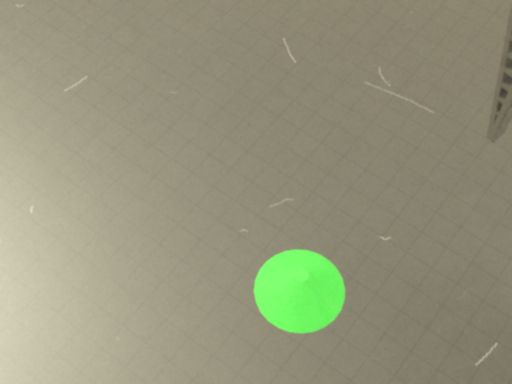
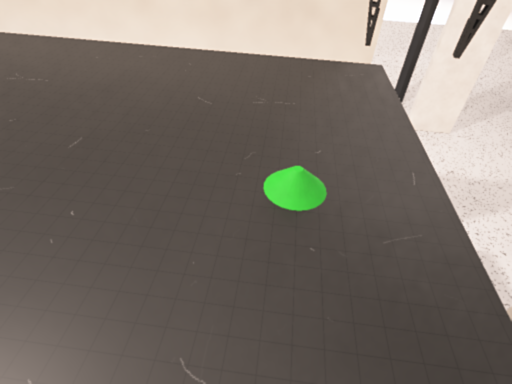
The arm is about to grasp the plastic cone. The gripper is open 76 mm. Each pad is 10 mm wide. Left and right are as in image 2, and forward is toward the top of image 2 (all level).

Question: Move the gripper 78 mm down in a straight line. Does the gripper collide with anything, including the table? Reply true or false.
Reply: false
